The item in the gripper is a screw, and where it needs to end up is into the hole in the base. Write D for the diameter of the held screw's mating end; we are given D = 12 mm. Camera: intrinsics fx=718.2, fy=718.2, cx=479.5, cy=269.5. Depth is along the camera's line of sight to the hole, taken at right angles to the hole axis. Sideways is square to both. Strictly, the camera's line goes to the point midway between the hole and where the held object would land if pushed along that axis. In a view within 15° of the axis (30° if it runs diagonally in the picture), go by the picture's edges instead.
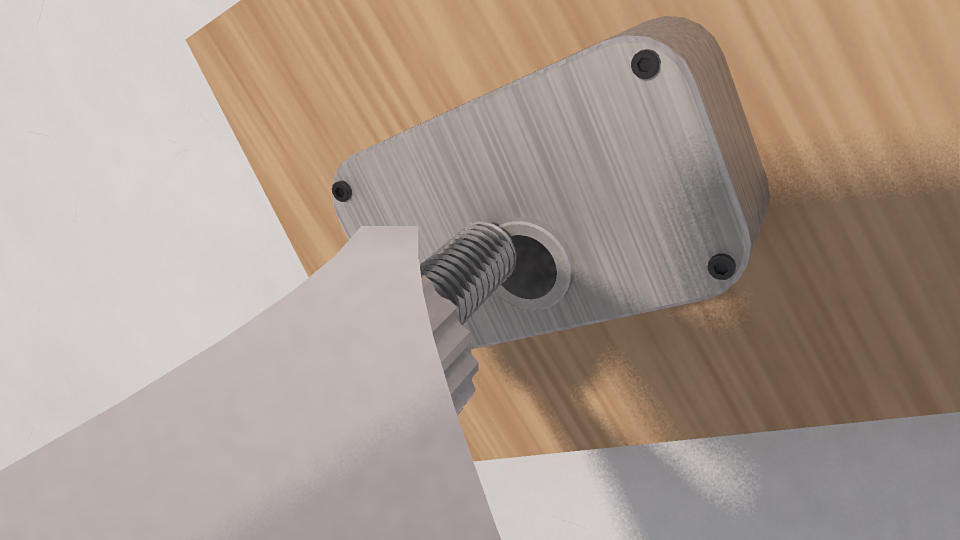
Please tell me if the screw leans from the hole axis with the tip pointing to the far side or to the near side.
Near side
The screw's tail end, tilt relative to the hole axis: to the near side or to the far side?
Far side
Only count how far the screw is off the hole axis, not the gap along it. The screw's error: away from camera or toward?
Away from the camera.
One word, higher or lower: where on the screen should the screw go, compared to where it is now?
lower
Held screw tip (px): (488, 250)
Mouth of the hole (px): (523, 267)
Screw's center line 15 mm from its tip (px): (445, 290)
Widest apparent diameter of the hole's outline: 70 px
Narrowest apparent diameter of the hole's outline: 58 px
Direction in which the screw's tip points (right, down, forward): [0.47, -0.46, 0.75]
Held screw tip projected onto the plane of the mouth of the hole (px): (490, 248)
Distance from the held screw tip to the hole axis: 7.1 mm
